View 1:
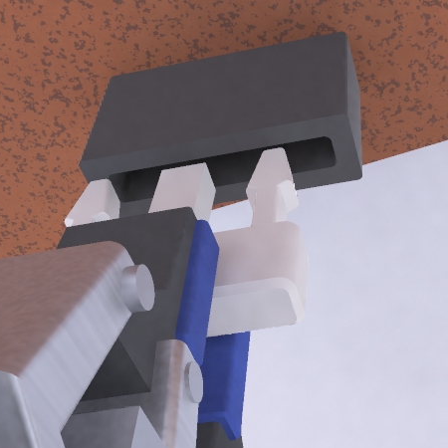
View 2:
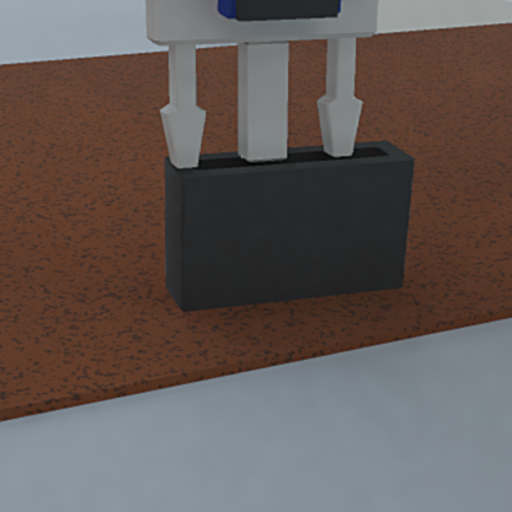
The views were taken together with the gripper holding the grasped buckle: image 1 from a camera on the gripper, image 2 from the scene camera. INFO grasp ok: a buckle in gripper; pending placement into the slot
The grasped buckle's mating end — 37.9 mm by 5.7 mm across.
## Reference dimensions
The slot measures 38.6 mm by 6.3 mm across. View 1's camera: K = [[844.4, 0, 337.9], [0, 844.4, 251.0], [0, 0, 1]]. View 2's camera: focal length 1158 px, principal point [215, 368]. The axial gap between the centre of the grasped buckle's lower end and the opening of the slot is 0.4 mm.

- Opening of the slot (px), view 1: [221, 170]
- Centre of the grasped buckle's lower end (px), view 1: [189, 178]
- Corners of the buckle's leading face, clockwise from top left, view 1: [88, 181], [283, 147], [292, 175], [100, 208]
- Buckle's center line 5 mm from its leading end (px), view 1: [184, 195]
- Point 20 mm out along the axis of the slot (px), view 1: [207, 253]
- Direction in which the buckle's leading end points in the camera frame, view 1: [0.02, -0.63, 0.78]
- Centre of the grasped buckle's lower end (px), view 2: [262, 158]
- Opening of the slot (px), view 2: [290, 158]
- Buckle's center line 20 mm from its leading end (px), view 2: [263, 48]
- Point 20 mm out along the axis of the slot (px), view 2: [294, 50]
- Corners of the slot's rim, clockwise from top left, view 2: [186, 160], [377, 146], [391, 155], [196, 170]
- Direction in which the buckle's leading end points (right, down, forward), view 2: [0.01, 0.92, 0.38]
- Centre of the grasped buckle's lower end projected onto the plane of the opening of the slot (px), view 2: [262, 160]
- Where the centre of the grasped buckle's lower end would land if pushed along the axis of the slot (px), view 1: [189, 177]
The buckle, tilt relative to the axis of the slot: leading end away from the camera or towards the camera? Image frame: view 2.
Towards
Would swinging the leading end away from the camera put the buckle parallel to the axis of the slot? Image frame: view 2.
Yes
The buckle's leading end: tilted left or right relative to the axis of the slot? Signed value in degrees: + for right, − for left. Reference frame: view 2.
1
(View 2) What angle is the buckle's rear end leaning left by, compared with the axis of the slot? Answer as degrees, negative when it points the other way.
1
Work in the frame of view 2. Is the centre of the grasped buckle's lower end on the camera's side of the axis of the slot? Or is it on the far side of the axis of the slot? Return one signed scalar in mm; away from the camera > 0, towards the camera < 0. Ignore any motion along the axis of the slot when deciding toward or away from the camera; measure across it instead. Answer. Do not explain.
-2.1
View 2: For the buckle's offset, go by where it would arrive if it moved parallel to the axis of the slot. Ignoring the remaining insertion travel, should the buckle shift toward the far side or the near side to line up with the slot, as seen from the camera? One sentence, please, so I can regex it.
It should shift toward the far side.
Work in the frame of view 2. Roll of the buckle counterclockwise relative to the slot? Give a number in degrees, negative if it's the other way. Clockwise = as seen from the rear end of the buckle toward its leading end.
0
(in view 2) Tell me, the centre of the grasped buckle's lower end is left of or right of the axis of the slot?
Left
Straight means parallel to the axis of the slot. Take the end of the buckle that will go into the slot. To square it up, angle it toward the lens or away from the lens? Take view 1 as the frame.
Toward the lens
